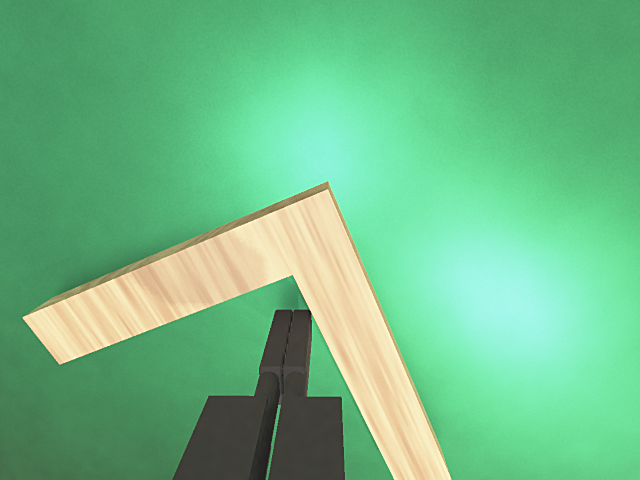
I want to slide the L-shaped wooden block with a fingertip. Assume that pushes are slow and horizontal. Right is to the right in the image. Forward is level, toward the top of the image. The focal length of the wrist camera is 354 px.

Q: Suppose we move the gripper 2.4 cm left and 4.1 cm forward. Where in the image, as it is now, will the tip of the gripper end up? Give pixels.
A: (228, 233)

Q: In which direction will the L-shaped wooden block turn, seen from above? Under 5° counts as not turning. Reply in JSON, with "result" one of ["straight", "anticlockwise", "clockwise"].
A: {"result": "straight"}

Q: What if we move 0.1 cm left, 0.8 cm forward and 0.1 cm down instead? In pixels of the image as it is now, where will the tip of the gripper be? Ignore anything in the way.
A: (291, 307)

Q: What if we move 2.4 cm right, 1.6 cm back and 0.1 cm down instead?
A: (349, 357)

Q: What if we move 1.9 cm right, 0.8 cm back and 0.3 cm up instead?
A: (337, 345)
